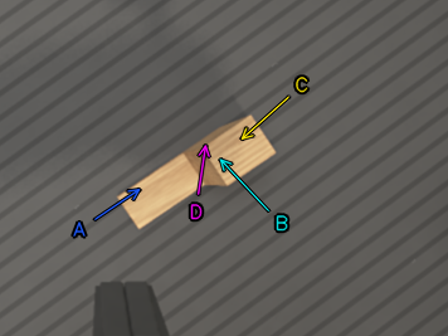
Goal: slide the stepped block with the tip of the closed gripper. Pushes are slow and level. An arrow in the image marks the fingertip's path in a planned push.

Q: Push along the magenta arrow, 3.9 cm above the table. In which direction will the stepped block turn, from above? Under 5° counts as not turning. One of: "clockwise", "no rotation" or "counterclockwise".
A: clockwise
